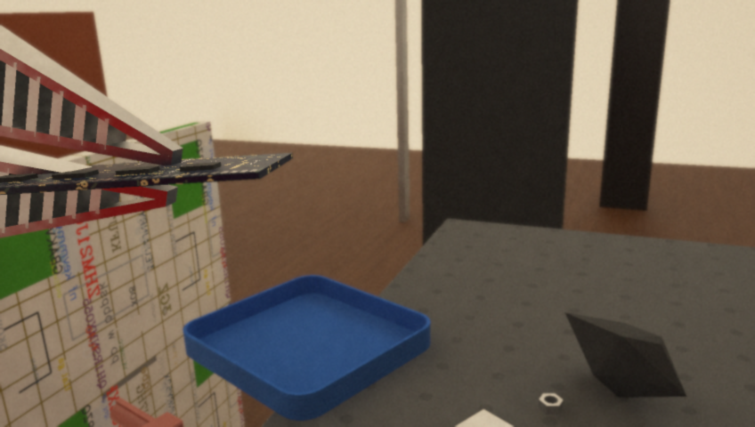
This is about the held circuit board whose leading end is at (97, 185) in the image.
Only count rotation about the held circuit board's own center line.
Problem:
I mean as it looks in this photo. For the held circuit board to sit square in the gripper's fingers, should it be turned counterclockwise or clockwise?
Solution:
Clockwise
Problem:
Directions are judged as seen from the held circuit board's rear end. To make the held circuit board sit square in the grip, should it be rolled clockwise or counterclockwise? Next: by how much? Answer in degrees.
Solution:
Counterclockwise, 14.8 degrees
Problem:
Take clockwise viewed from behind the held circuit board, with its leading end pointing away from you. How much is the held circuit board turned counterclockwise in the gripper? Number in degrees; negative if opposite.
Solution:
-14.8
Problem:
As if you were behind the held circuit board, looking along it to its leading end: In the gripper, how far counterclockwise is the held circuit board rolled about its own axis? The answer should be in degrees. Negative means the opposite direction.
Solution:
-14.8
